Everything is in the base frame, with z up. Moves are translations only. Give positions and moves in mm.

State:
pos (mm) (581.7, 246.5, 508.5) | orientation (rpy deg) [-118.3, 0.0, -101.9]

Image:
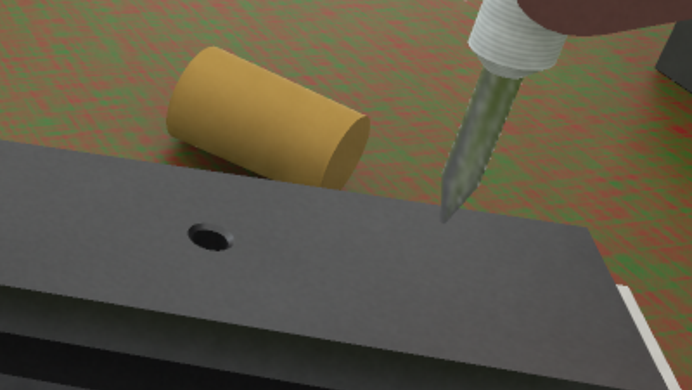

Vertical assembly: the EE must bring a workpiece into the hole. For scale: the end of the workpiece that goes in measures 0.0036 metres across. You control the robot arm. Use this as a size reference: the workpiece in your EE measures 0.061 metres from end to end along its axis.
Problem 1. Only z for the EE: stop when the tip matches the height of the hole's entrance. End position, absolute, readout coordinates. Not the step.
(581.7, 246.5, 499.2)
